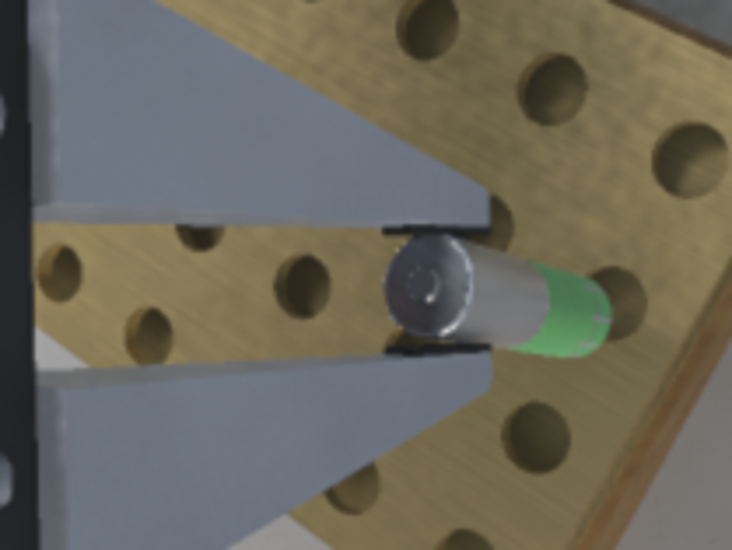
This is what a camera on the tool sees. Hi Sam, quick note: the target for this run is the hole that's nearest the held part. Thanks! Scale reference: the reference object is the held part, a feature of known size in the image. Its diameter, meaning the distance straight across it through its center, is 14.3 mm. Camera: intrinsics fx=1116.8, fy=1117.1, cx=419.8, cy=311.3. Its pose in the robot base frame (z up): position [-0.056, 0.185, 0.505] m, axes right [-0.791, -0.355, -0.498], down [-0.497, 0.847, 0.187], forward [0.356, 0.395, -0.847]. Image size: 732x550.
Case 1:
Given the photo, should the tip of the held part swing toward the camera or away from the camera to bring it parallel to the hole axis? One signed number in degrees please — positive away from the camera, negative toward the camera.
5.3

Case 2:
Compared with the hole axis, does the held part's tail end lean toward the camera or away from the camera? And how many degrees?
5.3 degrees away

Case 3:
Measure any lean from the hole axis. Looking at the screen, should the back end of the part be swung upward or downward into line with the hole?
downward

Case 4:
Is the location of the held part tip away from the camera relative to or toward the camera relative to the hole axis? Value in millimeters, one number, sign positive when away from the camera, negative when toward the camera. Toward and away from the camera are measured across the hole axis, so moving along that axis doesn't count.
-1

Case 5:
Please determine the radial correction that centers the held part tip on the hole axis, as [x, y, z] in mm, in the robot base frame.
[1.5, -1.2, -0.2]

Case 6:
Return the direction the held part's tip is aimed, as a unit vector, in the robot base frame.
[-0.14, 0.23, -0.96]

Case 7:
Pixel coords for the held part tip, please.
[572, 316]

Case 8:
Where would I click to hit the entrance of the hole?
[610, 303]

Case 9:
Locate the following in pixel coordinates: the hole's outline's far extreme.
[573, 306]

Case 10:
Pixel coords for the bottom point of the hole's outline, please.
[613, 341]

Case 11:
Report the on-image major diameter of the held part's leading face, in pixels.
83

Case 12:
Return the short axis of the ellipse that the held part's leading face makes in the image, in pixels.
76

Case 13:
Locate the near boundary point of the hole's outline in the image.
[647, 300]

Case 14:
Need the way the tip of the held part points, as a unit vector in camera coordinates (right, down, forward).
[0.51, 0.09, 0.86]

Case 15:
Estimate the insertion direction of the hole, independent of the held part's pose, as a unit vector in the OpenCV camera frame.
[0.42, -0.02, 0.91]

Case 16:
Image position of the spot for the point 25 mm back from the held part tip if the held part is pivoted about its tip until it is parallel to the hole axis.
[523, 321]

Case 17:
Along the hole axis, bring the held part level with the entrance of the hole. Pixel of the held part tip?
[613, 312]
